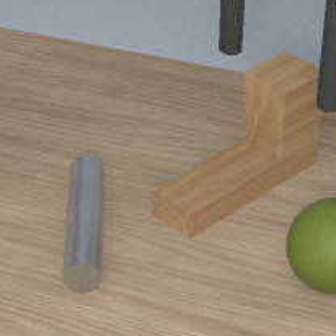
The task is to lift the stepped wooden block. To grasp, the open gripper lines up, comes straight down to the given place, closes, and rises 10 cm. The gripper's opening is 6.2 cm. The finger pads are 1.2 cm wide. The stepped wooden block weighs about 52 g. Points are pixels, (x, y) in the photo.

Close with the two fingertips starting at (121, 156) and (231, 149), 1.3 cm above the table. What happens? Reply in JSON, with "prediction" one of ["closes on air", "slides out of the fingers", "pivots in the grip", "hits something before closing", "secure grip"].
{"prediction": "hits something before closing"}
